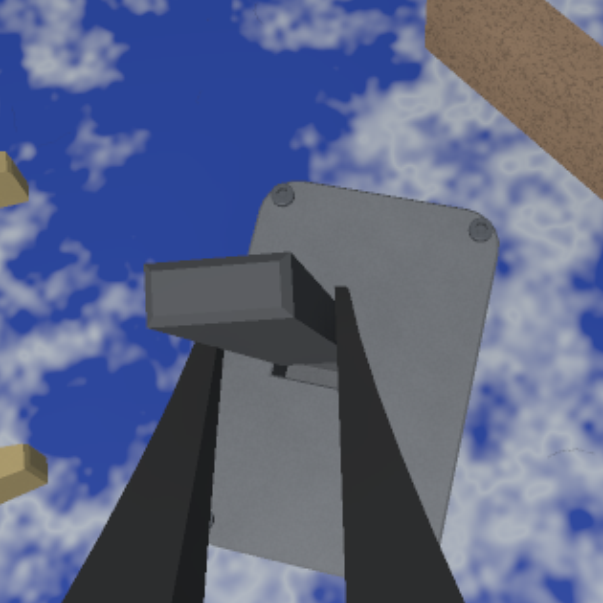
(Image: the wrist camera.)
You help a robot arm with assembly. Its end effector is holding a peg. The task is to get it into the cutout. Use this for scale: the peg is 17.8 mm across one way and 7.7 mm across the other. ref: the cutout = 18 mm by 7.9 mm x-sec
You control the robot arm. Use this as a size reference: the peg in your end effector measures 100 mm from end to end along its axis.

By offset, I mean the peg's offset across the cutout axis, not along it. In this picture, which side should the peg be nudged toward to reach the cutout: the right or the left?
It should be nudged toward the left.

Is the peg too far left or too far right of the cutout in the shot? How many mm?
Right, 4.2 mm

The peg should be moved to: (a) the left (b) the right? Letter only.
a

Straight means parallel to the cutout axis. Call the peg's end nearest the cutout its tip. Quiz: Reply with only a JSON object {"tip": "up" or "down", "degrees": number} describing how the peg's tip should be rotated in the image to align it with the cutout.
{"tip": "down", "degrees": 10}

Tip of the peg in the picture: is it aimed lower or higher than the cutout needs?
higher

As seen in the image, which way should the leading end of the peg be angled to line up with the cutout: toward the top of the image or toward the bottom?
bottom

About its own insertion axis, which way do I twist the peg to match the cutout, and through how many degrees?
Clockwise, through 15 degrees.

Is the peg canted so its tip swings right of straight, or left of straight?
Right

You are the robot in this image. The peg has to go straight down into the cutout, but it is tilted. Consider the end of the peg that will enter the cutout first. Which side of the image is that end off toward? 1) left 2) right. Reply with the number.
2
